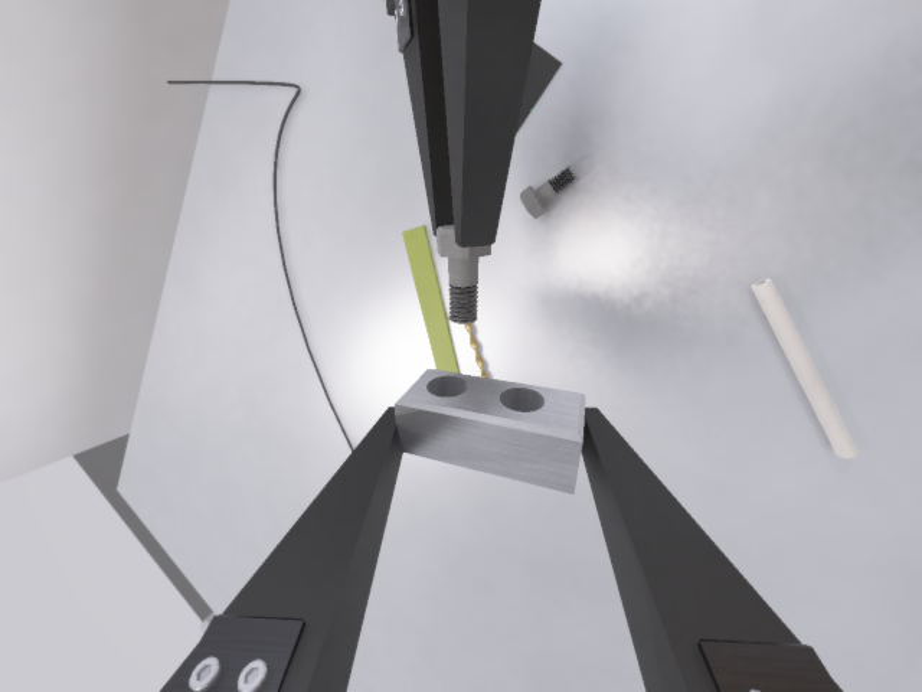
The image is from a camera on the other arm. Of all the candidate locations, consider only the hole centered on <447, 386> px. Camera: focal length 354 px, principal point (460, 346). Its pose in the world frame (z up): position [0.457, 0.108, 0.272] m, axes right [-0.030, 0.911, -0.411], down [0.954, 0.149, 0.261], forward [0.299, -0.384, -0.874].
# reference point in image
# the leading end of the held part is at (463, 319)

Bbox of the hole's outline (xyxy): [426, 375, 468, 397]
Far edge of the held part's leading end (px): (463, 314)
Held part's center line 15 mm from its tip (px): (463, 283)
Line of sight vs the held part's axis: 69°
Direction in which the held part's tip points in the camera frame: [0.00, 0.91, 0.42]
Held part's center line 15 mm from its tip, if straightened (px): (463, 283)
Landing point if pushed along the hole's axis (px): (463, 339)
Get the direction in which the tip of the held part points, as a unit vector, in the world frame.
[0.99, -0.02, -0.13]
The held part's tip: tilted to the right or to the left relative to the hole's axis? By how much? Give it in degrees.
0°
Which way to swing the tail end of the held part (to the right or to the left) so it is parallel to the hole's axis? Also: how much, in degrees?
0°
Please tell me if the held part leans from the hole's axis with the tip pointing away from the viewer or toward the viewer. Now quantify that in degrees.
0°
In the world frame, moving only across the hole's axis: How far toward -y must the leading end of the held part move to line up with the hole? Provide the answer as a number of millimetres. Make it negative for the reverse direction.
-10.5
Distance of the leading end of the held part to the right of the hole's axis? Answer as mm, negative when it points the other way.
6.2
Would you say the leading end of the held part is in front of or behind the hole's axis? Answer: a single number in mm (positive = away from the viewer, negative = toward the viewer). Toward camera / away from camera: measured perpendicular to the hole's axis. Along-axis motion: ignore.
37.7
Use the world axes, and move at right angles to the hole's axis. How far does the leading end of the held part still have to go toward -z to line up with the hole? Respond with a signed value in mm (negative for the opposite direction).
-36.4
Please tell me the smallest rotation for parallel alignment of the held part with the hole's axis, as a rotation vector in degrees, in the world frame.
[0, 0, 1]
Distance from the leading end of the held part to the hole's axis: 38.2 mm
